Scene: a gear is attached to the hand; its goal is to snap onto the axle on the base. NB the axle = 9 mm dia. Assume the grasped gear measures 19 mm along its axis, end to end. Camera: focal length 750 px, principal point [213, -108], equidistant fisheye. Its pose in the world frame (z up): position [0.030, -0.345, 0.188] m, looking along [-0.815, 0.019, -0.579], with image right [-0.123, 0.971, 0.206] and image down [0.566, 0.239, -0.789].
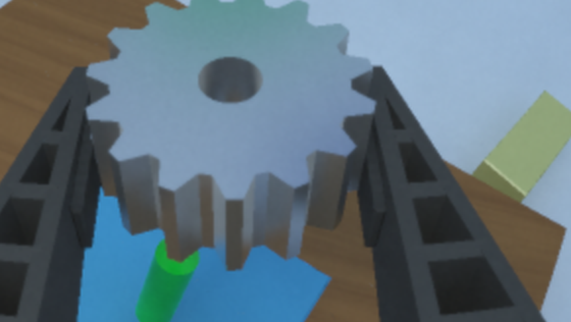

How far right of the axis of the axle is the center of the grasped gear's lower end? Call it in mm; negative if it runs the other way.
+2.0
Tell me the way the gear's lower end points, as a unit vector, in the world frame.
[0.05, 0.23, -0.97]
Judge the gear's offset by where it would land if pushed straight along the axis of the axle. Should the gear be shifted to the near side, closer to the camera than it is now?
Yes
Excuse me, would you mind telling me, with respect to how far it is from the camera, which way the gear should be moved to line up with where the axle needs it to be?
Nearer the camera
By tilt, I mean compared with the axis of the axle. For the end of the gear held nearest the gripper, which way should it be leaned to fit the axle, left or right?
right
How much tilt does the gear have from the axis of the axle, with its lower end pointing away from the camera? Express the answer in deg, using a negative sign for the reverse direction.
-0.2
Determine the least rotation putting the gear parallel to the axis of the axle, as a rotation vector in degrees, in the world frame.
[-13, 3, 0]
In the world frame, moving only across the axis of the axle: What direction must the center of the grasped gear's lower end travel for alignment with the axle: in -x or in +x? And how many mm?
+x, 0.4 mm
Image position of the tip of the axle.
[179, 251]
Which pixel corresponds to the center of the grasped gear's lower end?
[230, 158]
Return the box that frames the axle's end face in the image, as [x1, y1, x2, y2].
[166, 240, 191, 262]
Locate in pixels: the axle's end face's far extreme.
[183, 241]
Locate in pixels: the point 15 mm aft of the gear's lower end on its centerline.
[230, 96]
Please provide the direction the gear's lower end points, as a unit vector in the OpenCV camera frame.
[0.01, 0.85, 0.53]
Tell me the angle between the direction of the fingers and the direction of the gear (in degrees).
90.0°
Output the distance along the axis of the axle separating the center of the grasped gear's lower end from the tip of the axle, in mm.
35.7 mm
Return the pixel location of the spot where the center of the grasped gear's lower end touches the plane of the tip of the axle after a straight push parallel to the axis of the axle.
[190, 251]
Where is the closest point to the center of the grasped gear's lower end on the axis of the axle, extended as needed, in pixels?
[217, 157]
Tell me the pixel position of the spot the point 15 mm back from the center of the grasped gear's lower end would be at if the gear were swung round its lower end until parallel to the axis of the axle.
[252, 103]
